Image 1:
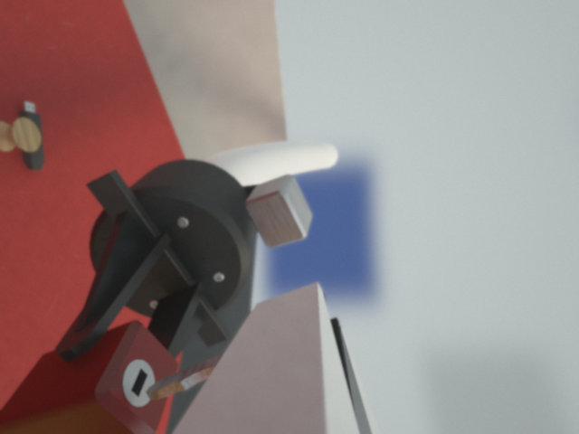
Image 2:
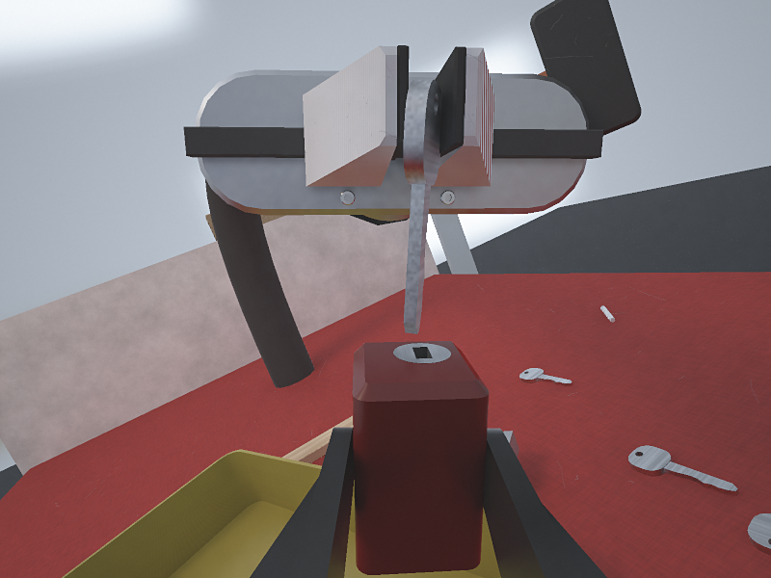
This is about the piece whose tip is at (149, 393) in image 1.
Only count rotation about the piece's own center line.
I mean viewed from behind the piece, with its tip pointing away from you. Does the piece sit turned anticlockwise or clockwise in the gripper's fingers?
Clockwise

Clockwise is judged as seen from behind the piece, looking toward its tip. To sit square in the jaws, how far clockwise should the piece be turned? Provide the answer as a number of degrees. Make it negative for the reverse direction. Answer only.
-19.7

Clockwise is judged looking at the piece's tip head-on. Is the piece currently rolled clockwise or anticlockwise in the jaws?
Anticlockwise

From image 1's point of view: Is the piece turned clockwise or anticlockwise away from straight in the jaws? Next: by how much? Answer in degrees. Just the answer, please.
Clockwise, 19.7°
